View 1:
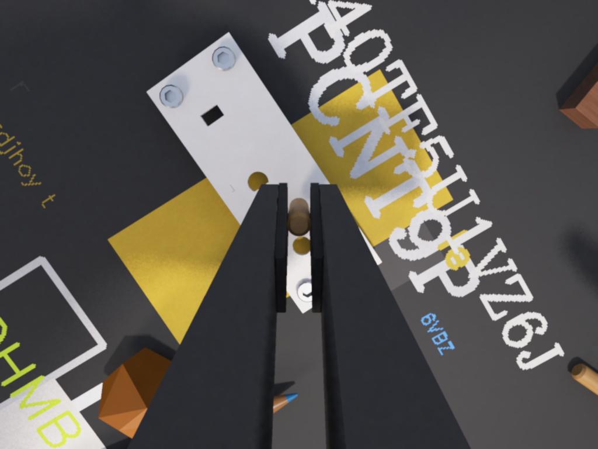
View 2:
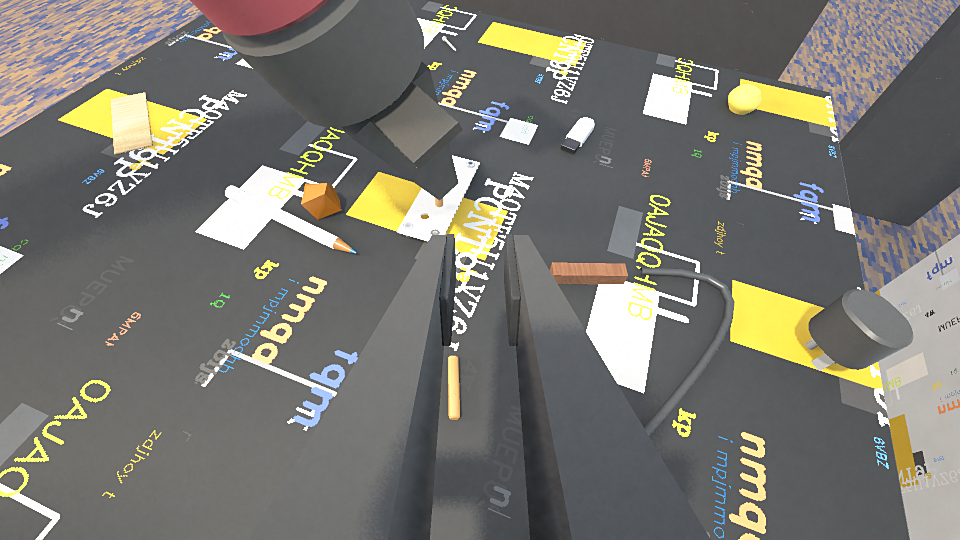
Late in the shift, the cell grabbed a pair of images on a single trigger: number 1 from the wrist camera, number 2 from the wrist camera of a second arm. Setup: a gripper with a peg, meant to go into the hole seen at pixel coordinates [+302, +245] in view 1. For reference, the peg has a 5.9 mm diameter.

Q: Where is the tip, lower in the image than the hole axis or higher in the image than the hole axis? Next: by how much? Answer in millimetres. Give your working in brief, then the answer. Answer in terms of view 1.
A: Tip at (298, 207), hole at (302, 245)
Gap along the axis ≈ 2.3 mm
Pushed straight in, it lands at (299, 206)
Its miss has a component of 39.9 px toward the top of the picture
Scale that way ≈ 3.15 px/mm
Offset = 39.9 / 3.15 = 12.7 mm
Final answer: higher, 12.7 mm

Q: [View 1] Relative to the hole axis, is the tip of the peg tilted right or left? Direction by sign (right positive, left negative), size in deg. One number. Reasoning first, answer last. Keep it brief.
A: Tip at (298, 207)
30 mm back along its center line: (298, 222)
If it were straight, that would be at (298, 223)
The difference has a component of 0.5 px right
At about 4.04 px/mm, that's 0.5 / 4.04 = 0.1 mm
Its rear end leans asin(0.1 / 30) = 0° that way
Final answer: 0
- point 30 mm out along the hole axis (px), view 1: (302, 271)
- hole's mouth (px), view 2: (424, 216)
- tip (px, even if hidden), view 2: (439, 205)
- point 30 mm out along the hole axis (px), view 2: (422, 183)
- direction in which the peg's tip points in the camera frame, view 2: [-0.06, 0.58, 0.81]
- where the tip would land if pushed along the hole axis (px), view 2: (439, 207)

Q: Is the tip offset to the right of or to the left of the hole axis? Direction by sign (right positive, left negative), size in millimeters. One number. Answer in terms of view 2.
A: 10.2
